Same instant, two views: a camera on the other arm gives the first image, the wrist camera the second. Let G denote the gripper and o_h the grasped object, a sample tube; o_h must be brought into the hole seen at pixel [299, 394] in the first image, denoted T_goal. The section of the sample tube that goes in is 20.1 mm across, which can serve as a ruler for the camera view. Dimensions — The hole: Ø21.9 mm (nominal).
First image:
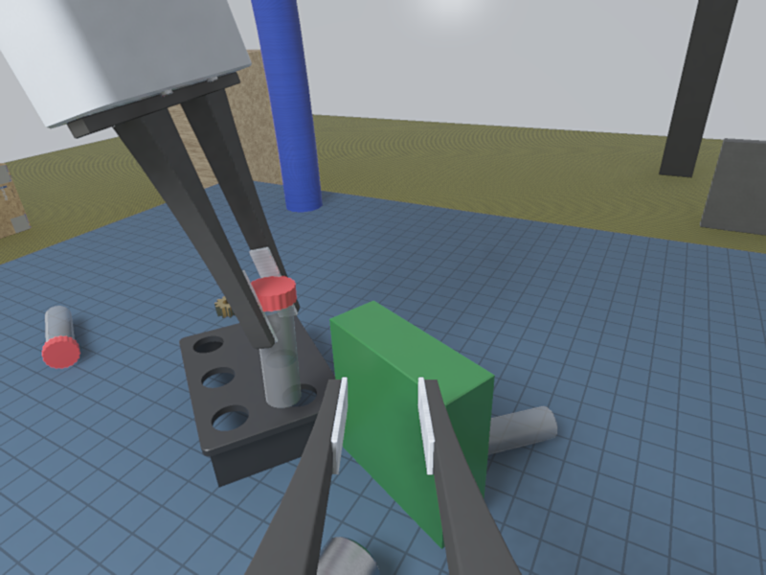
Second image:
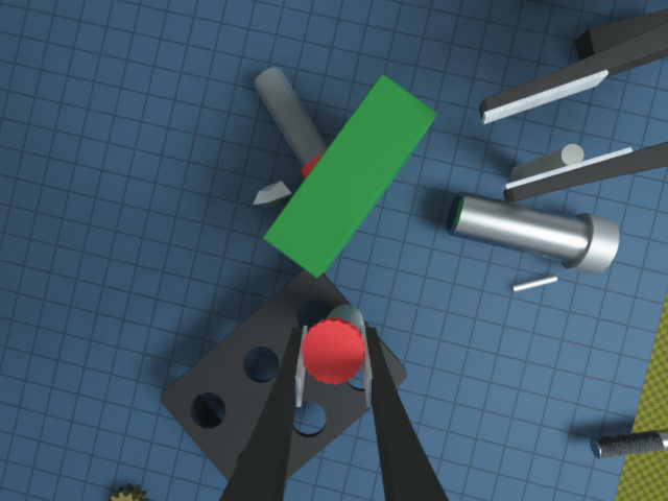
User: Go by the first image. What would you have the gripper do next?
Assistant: Tilt the sample tube's tail end 2 deg left and 3 deg closer to the camera, pivoting on its leading end. Shift the sample tube 9.4 mm right and 16.0 mm farther from the camera. Then push it straight in.
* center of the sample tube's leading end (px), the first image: [283, 398]
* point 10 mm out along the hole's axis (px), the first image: [297, 382]
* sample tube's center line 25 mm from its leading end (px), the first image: [279, 362]
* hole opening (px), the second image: [315, 318]
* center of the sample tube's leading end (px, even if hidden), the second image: [345, 322]
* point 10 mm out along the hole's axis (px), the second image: [313, 321]
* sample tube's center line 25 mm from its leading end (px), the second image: [342, 330]
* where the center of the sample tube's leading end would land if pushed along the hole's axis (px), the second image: [346, 318]
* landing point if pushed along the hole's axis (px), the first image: [286, 415]
